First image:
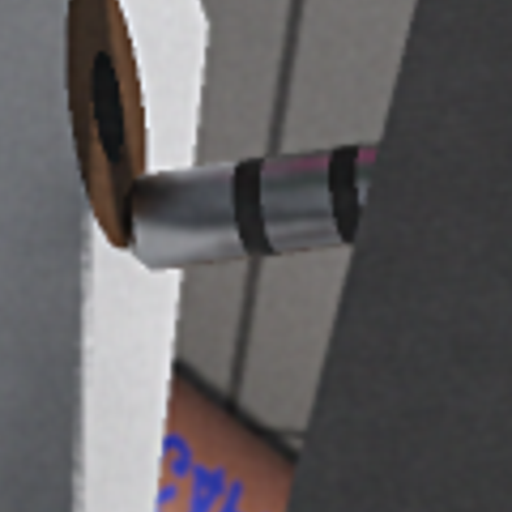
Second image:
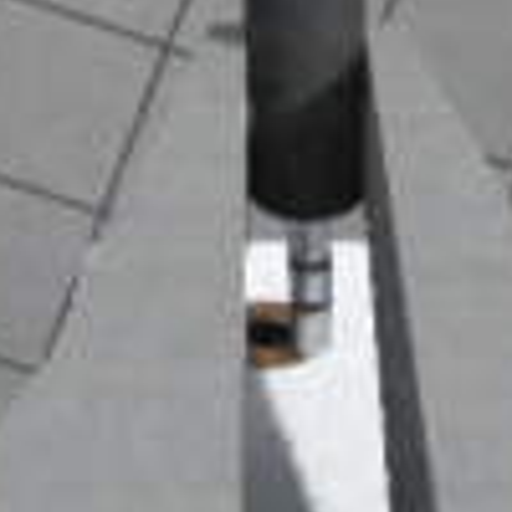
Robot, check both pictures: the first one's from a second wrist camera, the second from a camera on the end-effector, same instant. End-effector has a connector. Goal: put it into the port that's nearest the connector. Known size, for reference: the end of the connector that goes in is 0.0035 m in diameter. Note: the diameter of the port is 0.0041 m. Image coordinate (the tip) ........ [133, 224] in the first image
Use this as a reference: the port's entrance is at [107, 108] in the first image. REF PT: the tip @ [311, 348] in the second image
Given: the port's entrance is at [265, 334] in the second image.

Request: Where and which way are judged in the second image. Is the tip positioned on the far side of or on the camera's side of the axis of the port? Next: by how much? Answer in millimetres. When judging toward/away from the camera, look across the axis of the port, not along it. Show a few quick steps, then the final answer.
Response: The second image: tip at [311, 348], port at [265, 334]
The first image: tip at [133, 224], port at [107, 108]
Let g be the gap along the axis, d the offset away from the second image's camera, and s the offset to the right in the second image
s ≈ 3.7 mm
In the second image it looks -1.1 mm out along the axis: 0.85 g + 0.53 d - 0.01 s = -1.1
In the first image it looks 4.2 mm across the axis (down is positive): -0.68 d + 0.73 s = 4.2
Solving: g = 0.1 mm, d = -2.2 mm
Answer: camera's side, 2.2 mm
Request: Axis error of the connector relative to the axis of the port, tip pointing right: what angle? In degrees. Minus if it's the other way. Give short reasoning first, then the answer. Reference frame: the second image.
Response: Tip at [311, 348]
20 mm back along its center line: [306, 120]
If it were straight, that would be at [312, 117]
The difference has a component of 6.3 px left
At about 12.79 px/mm, that's 6.3 / 12.79 = 0.5 mm
Its back end leans asin(0.5 / 20) = 1° that way, so its tip points right
Answer: 1
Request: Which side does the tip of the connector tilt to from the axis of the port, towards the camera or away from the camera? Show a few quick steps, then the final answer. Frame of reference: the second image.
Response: If it were straight, the connector would be seen about 58° from end-on
It's seen about 56° from end-on
Its back end leans 58 - 56 = 2° towards the camera, so its tip points away from the camera
Answer: away
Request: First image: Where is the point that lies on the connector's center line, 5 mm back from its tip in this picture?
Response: [268, 206]
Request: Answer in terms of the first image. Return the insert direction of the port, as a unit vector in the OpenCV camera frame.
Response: [-0.98, 0.15, 0.10]
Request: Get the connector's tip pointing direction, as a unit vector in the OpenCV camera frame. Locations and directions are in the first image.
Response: [-0.98, 0.15, 0.13]
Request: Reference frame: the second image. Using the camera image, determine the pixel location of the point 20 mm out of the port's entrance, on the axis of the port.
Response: [266, 106]
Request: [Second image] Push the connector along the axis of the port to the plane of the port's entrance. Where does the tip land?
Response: [311, 350]
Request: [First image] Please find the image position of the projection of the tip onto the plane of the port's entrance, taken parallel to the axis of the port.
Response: [128, 225]
